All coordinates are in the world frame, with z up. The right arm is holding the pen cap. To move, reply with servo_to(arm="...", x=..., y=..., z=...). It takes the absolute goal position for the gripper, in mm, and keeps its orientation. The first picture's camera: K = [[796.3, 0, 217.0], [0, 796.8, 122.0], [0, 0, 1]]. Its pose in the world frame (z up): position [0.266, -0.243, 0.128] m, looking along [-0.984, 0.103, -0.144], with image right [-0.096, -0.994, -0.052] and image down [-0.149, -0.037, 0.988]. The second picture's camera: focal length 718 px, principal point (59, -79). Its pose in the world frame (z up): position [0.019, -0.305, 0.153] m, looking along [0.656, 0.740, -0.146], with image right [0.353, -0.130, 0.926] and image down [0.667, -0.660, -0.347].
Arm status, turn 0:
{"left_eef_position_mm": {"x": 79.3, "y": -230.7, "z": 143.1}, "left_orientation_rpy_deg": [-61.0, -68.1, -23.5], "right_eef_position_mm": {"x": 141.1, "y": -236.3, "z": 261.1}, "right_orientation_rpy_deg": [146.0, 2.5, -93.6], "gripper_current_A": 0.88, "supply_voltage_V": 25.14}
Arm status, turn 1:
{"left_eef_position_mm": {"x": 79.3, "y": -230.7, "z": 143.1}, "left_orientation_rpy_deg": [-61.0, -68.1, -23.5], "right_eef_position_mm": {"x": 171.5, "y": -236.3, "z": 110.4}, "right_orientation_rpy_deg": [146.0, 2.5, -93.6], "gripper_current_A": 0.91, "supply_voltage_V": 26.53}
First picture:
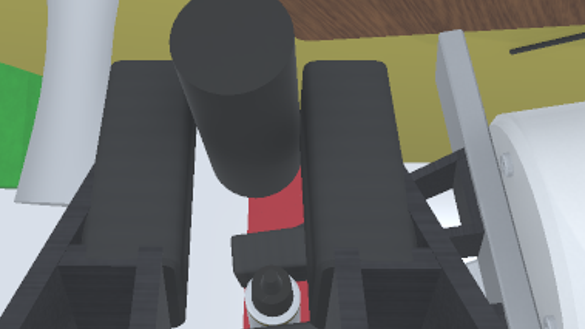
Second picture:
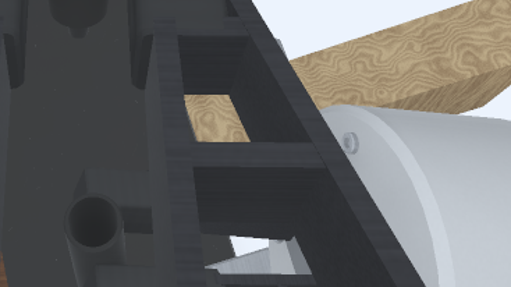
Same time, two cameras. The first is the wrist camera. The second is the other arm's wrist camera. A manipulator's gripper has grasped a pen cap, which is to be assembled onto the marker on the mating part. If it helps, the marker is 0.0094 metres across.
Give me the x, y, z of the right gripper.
{"x": 171.5, "y": -236.3, "z": 110.4}
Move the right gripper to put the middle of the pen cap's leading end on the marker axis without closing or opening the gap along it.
servo_to(arm="right", x=170.6, y=-236.3, z=107.8)
